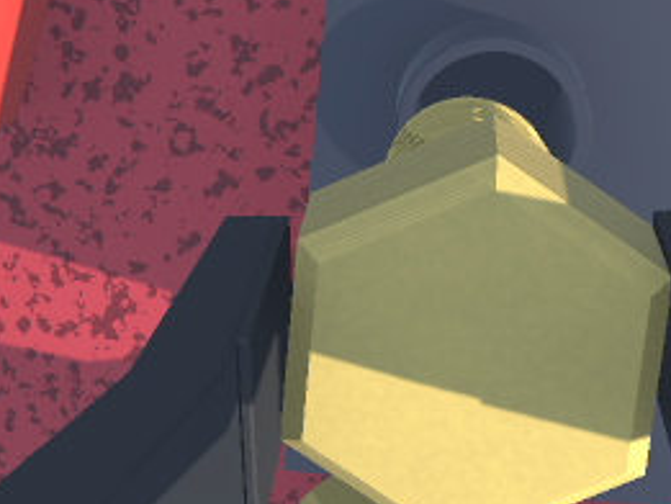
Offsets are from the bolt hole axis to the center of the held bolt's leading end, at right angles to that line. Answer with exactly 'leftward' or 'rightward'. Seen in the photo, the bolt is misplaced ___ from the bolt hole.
leftward
